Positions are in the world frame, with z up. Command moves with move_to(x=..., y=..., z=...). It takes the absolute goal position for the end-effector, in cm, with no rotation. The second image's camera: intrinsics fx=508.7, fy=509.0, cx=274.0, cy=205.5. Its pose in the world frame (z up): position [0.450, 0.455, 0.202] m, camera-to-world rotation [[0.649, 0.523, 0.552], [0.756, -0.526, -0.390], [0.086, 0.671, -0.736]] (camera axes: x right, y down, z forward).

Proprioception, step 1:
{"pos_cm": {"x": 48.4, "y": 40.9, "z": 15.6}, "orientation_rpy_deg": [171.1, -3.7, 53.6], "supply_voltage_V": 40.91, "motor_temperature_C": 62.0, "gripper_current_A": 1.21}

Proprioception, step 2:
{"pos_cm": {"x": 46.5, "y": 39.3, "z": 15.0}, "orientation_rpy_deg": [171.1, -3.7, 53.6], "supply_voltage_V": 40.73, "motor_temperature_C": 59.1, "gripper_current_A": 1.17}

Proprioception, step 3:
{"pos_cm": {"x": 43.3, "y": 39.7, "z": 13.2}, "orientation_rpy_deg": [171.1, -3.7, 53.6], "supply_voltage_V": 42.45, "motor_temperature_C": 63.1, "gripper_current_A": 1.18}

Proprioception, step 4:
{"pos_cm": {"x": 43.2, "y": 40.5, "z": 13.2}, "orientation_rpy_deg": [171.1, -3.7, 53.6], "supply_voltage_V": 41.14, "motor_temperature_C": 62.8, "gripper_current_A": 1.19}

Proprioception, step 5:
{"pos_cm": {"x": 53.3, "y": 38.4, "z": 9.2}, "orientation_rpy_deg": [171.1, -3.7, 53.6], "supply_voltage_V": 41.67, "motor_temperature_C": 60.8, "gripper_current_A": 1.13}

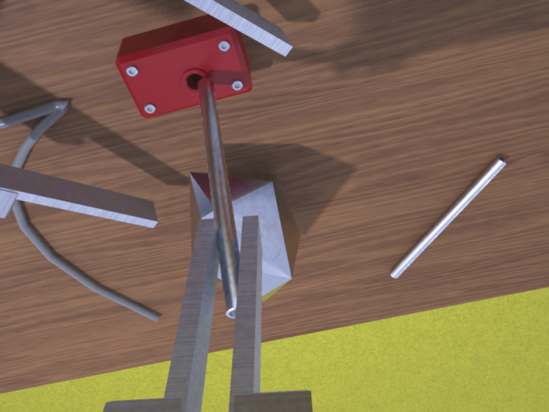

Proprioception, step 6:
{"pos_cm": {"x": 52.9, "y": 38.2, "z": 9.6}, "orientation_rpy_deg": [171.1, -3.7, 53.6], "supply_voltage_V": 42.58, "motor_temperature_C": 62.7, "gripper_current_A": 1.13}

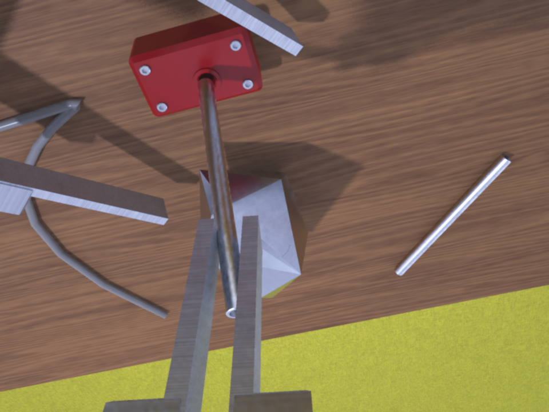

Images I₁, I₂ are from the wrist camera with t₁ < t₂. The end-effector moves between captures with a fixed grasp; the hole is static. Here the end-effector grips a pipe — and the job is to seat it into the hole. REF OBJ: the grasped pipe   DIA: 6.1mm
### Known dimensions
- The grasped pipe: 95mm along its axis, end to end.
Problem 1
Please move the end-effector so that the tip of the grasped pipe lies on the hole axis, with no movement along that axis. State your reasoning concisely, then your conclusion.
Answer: Now at {"x": 52.9, "y": 38.2, "z": 9.6}
Move by {"x": 0.2, "y": -0.2, "z": 0.0}
x: 52.9 + 0.2 = 53.1
y: 38.2 - 0.2 = 38.0
z: 9.6 + 0.0 = 9.6
Answer: move_to(x=53.1, y=38.0, z=9.6)
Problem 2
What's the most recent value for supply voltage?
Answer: 42.58 V
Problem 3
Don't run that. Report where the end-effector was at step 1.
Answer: {"x": 48.4, "y": 40.9, "z": 15.6}
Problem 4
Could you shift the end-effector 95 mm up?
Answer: move_to(x=52.9, y=38.2, z=19.1)
